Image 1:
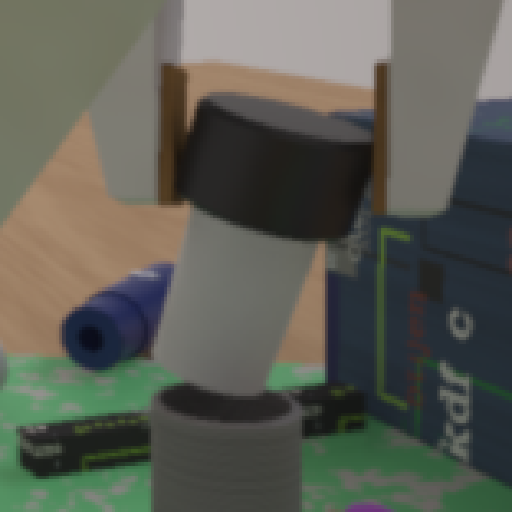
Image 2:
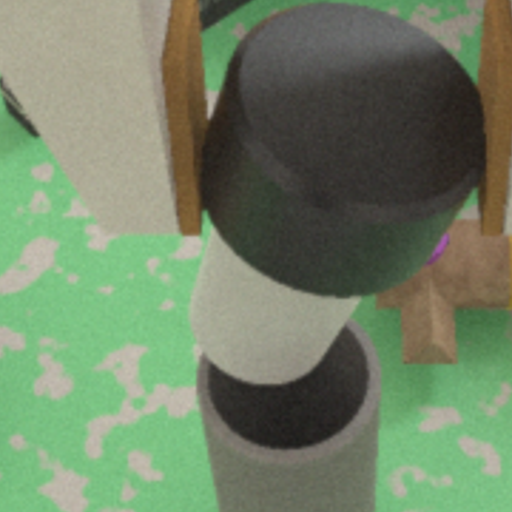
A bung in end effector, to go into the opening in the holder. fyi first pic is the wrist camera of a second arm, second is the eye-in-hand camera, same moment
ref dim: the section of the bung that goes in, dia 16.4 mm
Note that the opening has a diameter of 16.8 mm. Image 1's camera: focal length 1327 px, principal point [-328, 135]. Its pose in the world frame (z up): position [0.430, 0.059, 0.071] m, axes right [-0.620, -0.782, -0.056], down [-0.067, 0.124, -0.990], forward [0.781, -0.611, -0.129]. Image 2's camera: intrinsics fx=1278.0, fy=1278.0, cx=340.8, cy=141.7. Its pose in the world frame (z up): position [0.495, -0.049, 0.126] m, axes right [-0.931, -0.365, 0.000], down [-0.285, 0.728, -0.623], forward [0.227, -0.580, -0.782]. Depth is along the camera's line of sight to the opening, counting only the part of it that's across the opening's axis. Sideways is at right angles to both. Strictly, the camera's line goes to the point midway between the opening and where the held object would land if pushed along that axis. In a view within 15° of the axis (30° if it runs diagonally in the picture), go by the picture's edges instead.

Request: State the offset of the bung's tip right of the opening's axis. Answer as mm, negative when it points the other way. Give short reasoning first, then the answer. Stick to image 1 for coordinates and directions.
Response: Tip at [207, 369], opening at [224, 401]
Gap along the axis ≈ 2.6 mm
Pushed straight in, it lands at [208, 387]
Its miss has a component of 16.7 px left
Scale that way ≈ 7.8 px/mm
Offset = 16.7 / 7.8 = 2.1 mm
Answer: -2.1

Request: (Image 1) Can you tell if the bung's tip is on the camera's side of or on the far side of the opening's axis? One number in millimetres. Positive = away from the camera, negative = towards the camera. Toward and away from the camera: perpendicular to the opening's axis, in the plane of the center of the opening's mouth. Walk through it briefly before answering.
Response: Image 1: tip at [207, 369], opening at [224, 401]
Image 2: tip at [261, 317], opening at [288, 374]
Let g be the gap along the axis, d the offset away from image 1's camera, and s the offset to the right in image 1
s ≈ -2.1 mm
In image 1 it looks 4.3 mm out along the axis: 0.95 g + 0.32 d = 4.3
In image 2 it looks 6.1 mm out along the axis: 0.47 g + 0.88 d + 0.05 s = 6.1
Solving: g = 2.6 mm, d = 5.7 mm
Answer: +5.7
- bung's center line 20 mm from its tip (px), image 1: [250, 237]
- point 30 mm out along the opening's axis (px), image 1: [224, 183]
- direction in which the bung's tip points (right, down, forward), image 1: [-0.17, 0.94, 0.28]
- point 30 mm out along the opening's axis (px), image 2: [277, 205]
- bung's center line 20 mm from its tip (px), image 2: [310, 213]
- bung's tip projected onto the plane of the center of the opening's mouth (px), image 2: [262, 330]

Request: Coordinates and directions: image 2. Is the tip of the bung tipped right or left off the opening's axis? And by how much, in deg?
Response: 16 deg left

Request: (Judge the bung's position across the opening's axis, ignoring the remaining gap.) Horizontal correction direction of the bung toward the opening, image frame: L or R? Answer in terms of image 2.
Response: R

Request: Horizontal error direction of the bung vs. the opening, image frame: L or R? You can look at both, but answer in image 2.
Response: L

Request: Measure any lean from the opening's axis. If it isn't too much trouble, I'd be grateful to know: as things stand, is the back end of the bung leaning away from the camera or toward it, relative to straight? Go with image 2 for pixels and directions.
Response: Toward
